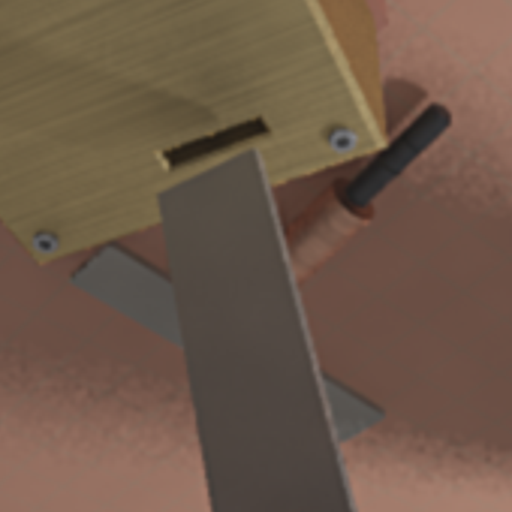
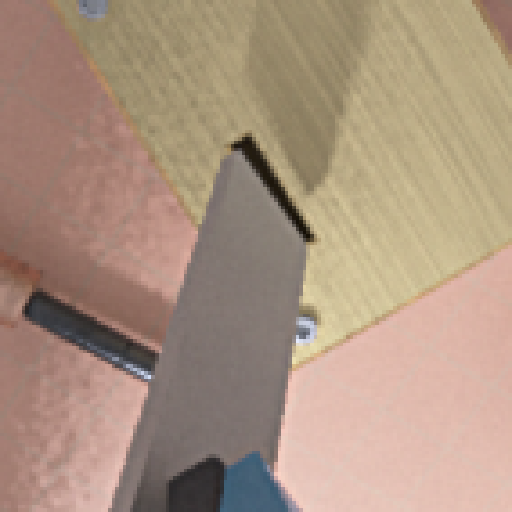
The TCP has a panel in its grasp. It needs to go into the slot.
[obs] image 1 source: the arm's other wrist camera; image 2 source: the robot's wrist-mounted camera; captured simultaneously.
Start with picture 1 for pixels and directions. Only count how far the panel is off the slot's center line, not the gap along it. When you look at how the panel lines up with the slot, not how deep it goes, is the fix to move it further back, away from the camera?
No
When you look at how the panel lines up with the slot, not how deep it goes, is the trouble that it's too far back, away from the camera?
Yes
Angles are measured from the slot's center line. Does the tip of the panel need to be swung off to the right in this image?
Yes.
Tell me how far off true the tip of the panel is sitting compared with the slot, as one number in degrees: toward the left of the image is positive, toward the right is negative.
13°
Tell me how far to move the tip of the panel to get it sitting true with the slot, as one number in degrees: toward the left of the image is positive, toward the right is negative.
-13°
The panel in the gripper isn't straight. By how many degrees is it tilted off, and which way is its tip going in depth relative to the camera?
5°, tip toward the camera
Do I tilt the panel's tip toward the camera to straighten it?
No.
